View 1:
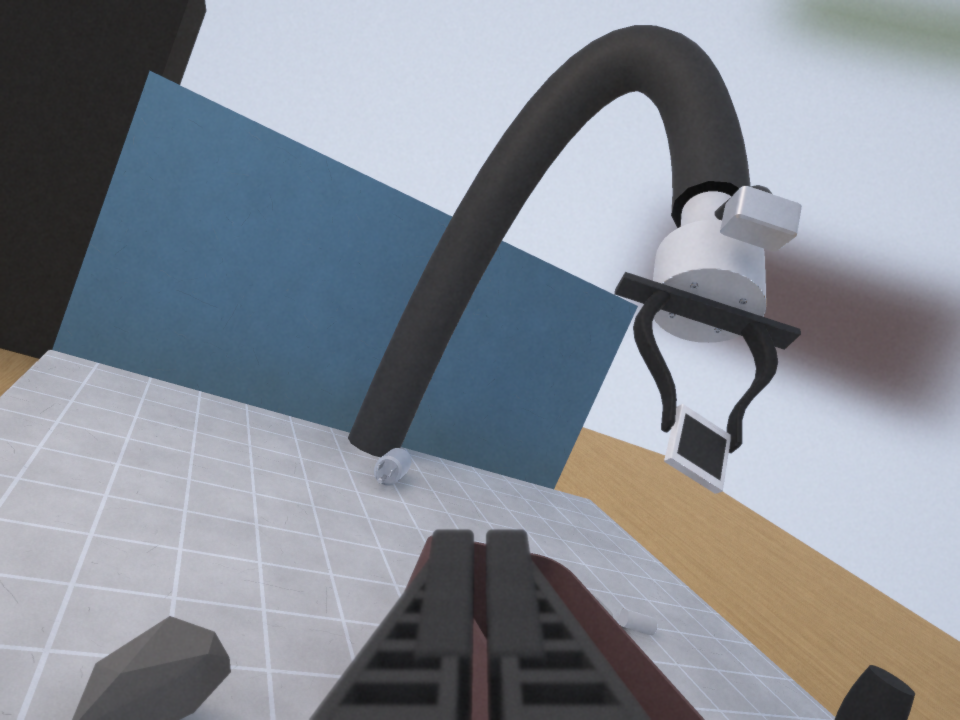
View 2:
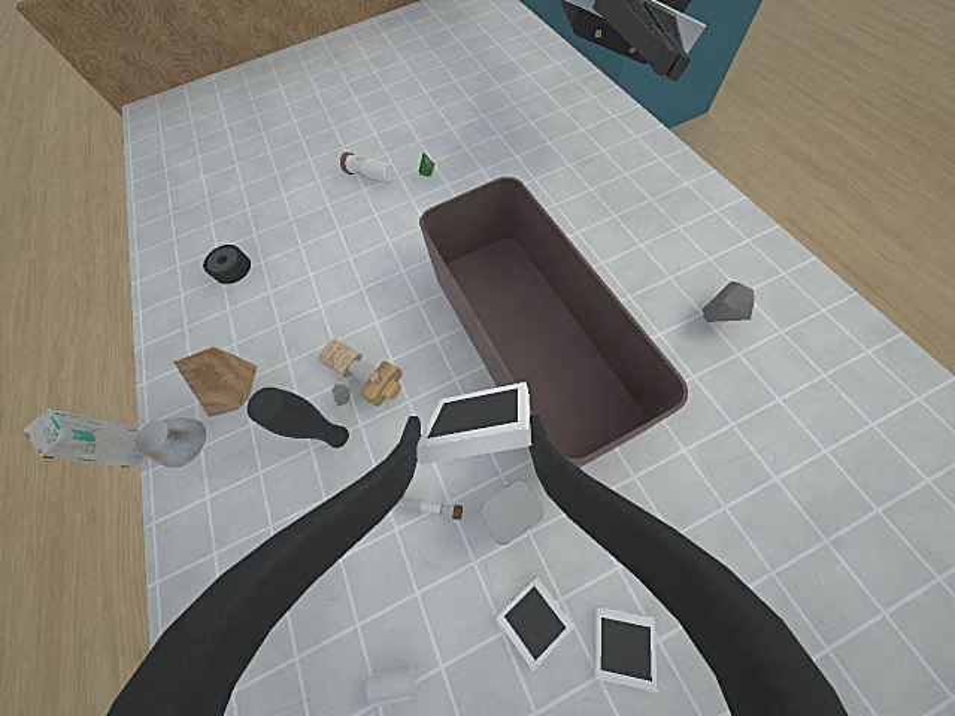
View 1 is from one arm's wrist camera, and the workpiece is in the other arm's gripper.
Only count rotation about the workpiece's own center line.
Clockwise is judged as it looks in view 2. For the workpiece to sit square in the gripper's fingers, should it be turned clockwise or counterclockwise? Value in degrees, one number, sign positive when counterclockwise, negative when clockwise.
-15

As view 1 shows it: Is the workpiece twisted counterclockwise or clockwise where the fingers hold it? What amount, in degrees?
clockwise, 15°
